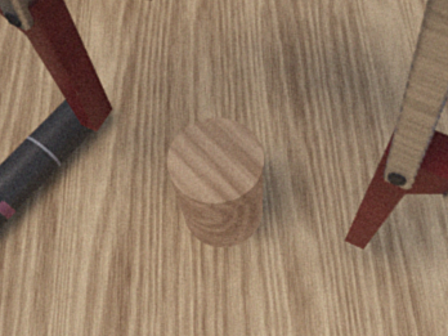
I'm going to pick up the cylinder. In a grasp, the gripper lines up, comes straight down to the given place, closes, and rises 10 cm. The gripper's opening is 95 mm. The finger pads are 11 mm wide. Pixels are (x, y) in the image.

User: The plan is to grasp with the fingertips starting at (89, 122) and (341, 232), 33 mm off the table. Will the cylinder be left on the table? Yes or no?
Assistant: No
